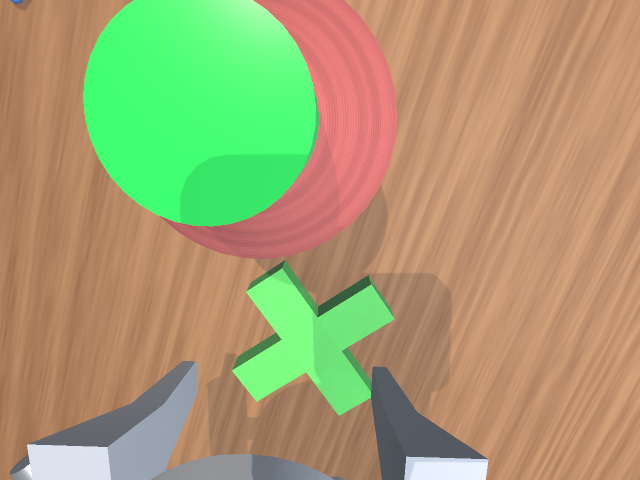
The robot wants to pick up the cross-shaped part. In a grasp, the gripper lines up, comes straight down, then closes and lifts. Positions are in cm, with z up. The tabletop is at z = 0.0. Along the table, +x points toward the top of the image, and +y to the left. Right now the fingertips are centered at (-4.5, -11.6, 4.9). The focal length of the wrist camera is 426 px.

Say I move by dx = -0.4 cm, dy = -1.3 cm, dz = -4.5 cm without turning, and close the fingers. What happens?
It's held firmly, and lifts cleanly.
